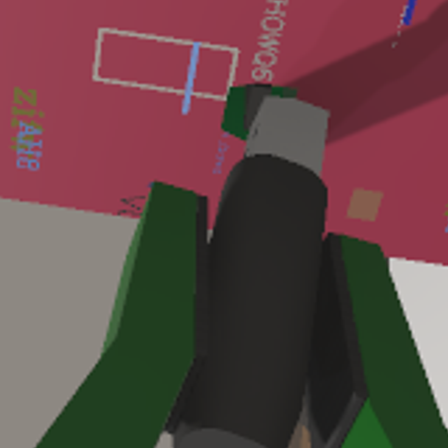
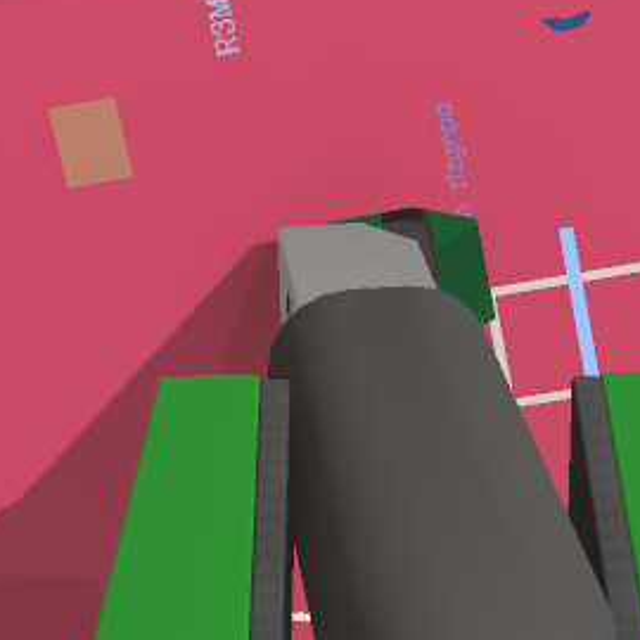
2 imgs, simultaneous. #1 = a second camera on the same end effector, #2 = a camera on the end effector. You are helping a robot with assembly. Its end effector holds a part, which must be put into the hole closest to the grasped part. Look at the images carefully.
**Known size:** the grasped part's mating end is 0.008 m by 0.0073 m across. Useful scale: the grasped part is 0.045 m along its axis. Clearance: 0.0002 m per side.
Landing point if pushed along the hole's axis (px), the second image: [348, 287]
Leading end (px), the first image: [286, 123]
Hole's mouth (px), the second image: [413, 281]
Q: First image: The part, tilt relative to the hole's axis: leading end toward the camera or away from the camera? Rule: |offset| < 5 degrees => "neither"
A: neither
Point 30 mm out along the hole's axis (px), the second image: [443, 604]
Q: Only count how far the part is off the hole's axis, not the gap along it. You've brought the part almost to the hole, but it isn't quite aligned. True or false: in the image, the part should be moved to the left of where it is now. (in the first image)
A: True
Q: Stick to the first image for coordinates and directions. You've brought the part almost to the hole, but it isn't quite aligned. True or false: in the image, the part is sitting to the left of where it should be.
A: False
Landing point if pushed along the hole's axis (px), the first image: [286, 120]
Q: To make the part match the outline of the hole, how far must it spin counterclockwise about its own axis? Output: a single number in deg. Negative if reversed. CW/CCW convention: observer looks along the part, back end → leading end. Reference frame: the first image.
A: 9.8
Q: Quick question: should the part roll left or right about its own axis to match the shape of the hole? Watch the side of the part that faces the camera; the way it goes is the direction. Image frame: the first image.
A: Left
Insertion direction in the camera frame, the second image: [0.04, -0.34, 0.94]
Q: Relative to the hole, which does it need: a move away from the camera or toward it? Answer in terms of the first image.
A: toward
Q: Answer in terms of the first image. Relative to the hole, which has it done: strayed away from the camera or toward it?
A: away
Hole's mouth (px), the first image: [257, 113]
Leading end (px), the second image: [348, 293]
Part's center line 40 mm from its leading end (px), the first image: [235, 409]
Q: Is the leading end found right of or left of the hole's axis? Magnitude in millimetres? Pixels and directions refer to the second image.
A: Left, 3.5 mm
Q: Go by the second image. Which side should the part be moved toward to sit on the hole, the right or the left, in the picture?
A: right
